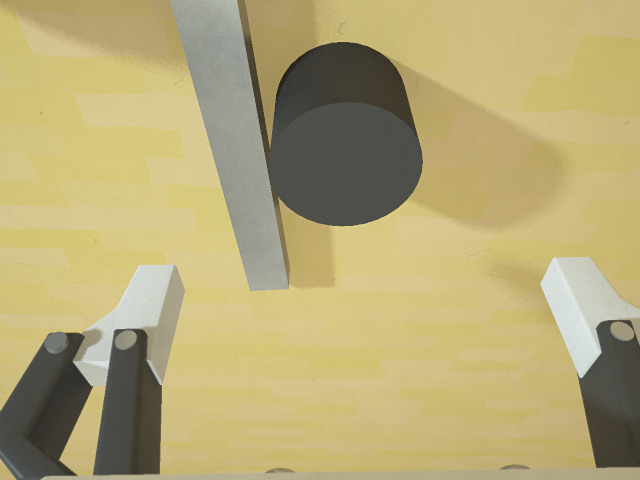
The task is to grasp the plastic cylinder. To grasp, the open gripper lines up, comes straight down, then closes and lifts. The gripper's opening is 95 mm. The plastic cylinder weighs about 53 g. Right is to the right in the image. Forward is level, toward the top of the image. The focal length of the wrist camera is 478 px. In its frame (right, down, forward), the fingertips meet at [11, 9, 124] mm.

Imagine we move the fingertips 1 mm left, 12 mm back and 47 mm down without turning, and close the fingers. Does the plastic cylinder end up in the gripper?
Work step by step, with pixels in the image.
Open fingertips: [210, 195] and [485, 189]
Their height above the table: 23 mm
Way in: clear.
The fingers overlap it by 14 mm from their tips.
They meet a corner or a slope.
That's too steep for friction to hold.
Answer: No.
